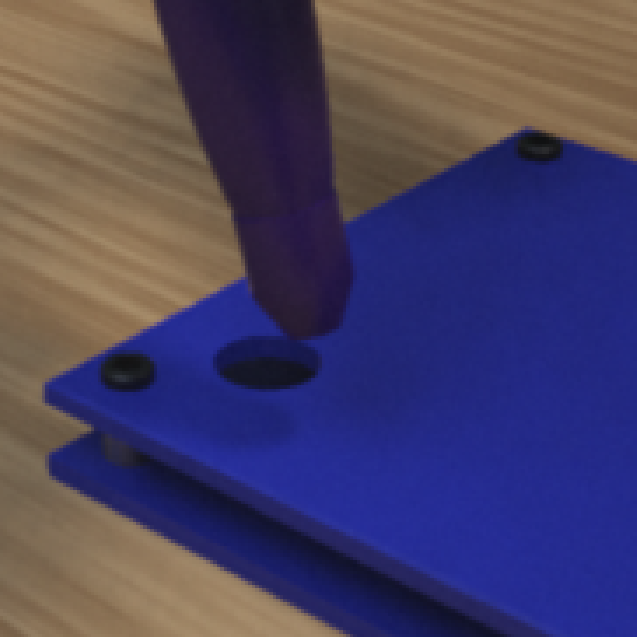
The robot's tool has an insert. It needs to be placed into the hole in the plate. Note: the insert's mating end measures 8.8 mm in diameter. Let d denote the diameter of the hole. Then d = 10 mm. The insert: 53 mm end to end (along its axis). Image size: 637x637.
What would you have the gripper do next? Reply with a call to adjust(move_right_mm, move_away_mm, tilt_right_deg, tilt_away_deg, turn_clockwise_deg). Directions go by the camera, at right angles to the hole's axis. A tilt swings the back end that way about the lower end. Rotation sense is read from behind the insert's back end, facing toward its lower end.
adjust(-4.0, 14.6, 14, -10, 0)

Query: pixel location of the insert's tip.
(314, 328)

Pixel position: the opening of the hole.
(267, 362)

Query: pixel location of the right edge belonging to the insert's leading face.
(342, 321)

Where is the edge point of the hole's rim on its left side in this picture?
(213, 361)

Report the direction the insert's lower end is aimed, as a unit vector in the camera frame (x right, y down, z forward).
[0.26, 0.90, 0.36]

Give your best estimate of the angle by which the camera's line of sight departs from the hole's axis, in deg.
60

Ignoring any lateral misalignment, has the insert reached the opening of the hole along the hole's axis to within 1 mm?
No

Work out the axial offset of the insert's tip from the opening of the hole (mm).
11.8

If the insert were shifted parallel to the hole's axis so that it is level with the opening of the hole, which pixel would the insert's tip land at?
(311, 448)

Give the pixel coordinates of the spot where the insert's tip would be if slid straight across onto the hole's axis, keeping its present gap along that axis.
(269, 246)

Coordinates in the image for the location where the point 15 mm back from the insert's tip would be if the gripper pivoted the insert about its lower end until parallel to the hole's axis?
(318, 161)
